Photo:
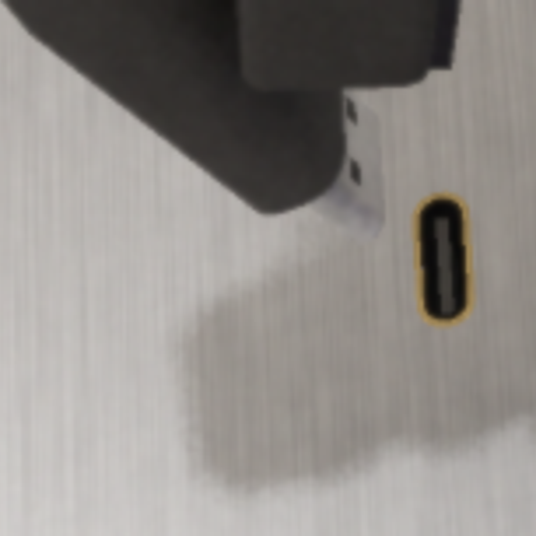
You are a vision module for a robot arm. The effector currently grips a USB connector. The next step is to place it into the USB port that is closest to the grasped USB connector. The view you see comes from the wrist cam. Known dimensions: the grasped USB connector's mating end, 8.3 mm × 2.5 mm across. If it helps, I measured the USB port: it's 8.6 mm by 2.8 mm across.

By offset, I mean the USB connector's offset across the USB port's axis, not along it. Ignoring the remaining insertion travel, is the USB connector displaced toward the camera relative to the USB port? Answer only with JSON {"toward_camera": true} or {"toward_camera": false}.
{"toward_camera": true}

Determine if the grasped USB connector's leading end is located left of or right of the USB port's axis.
left

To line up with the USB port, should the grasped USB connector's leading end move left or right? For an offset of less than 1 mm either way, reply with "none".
right
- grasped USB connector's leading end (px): (364, 177)
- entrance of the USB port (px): (443, 259)
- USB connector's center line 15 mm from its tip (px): (208, 41)
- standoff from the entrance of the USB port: 18.8 mm
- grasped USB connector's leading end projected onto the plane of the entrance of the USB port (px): (408, 338)
